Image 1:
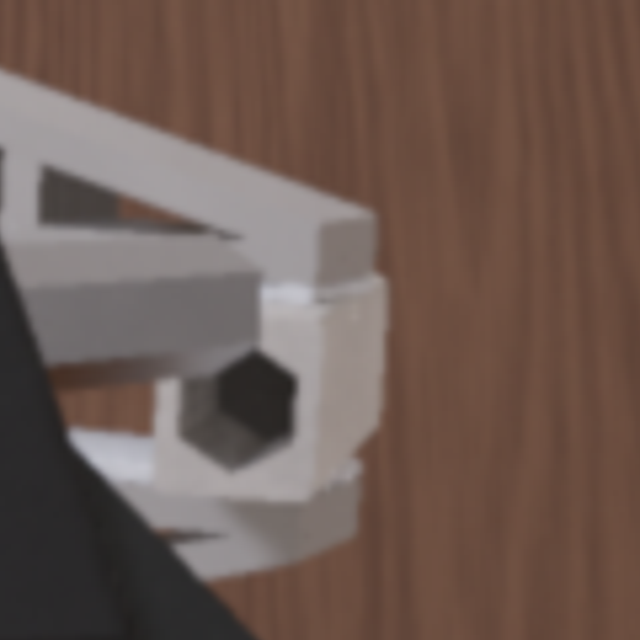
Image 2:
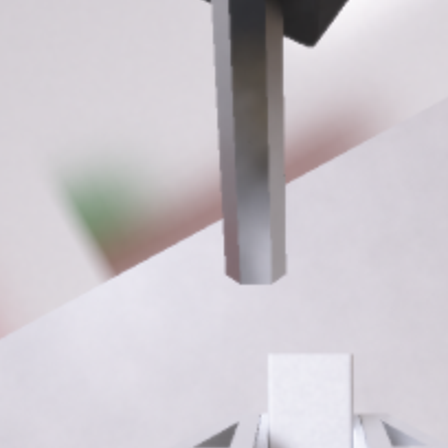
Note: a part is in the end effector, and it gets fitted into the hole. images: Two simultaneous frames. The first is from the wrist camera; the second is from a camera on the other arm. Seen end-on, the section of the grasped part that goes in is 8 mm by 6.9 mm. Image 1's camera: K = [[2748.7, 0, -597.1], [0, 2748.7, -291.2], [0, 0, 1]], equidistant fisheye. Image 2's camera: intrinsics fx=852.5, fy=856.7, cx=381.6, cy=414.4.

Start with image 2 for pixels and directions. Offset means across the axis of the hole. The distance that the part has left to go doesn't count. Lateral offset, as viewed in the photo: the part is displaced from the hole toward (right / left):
Left

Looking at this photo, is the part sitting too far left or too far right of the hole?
It's sitting too far left.

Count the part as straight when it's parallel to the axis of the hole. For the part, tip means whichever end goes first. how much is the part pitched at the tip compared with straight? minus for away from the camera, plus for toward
-28°

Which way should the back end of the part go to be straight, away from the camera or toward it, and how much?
Away from the camera, 28 degrees.
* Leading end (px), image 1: [213, 304]
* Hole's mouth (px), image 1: [237, 406]
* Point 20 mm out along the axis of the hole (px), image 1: [171, 452]
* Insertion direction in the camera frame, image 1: [0.46, 0.12, 0.88]
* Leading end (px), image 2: [256, 274]
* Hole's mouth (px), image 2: [310, 355]
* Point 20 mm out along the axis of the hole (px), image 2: [309, 204]
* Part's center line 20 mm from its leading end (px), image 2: [250, 118]
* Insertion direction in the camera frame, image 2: [0.00, 1.00, 0.05]
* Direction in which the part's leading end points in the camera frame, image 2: [-0.04, 0.86, 0.51]
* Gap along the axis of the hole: 11 mm
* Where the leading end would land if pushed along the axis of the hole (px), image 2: [256, 354]
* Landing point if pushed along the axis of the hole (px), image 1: [245, 288]

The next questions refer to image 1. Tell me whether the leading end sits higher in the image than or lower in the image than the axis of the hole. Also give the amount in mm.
7 mm higher

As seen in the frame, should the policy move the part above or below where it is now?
Below
